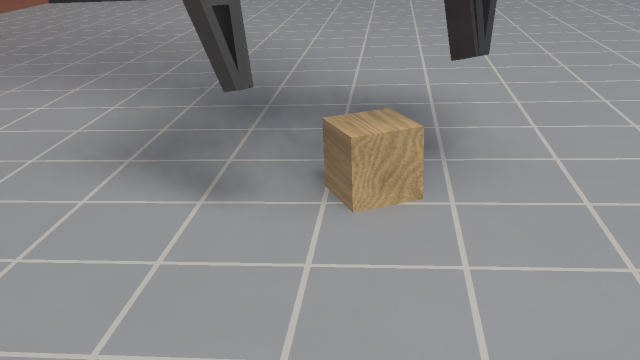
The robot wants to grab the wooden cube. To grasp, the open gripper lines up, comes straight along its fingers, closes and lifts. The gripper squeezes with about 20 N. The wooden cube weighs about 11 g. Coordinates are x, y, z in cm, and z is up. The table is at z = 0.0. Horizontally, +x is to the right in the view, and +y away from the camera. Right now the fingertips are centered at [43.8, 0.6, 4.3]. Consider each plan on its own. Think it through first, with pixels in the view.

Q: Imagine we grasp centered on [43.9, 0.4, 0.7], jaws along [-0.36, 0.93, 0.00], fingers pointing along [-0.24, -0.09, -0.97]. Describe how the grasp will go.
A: Open fingertips: [323, 143] and [423, 219]
Their height above the table: 0.7 cm
Way in: clear.
The fingers overlap it by 2.2 cm from their tips.
Width at the pads: 2.6 cm
Once gripped, the pads press on it head-on.
Weight: about 11 g
Center of mass: [371, 157]
The pads can hold that.
Answer: It's held firmly, and lifts cleanly.

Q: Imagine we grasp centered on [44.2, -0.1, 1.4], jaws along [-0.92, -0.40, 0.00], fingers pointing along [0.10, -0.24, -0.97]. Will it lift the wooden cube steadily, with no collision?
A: Open fingertips: [261, 181] and [472, 140]
Their height above the table: 1.4 cm
Way in: clear.
The fingers overlap it by 1.5 cm from their tips.
Width at the pads: 2.6 cm
Once gripped, the pads press on it head-on.
Weight: about 11 g
Center of mass: [371, 157]
The pads can hold that.
Answer: Yes
